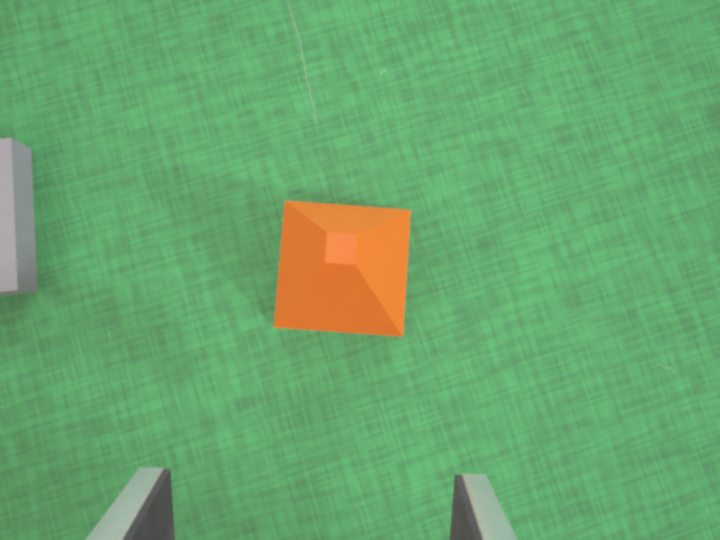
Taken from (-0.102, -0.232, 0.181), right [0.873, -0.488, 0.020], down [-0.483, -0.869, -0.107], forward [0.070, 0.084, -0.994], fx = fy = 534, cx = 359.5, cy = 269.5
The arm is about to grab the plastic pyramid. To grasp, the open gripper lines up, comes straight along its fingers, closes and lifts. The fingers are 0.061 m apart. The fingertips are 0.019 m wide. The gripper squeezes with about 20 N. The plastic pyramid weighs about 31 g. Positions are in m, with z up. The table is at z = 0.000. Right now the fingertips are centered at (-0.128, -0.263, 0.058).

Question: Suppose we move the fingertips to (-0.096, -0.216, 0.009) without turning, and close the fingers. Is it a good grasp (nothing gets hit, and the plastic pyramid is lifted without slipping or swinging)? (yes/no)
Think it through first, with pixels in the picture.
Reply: Open fingertips: (246, 272) and (435, 277)
Their height above the table: 0.009 m
Way in: clear.
The fingers overlap it by 0.031 m from their tips.
Width at the pads: 0.037 m
Once gripped, the pads press on it about 20° from head-on.
Weight: about 31 g
Center of mass: (342, 263)
The pads can hold that.
Answer: yes
